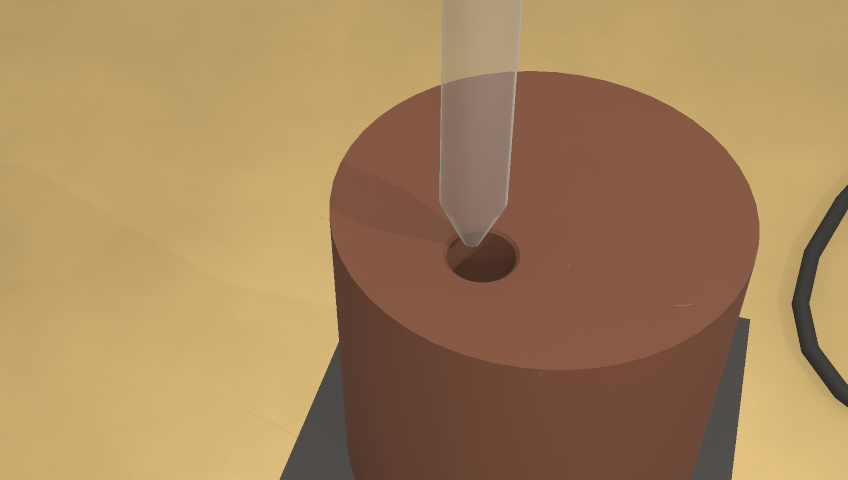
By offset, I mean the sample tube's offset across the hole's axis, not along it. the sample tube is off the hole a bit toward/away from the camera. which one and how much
away, 2 mm
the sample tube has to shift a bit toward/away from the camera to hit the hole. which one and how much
toward, 2 mm
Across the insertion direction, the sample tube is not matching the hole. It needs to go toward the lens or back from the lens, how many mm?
Toward the lens, 2 mm.
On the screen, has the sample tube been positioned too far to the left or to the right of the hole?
It has been positioned too far to the left.
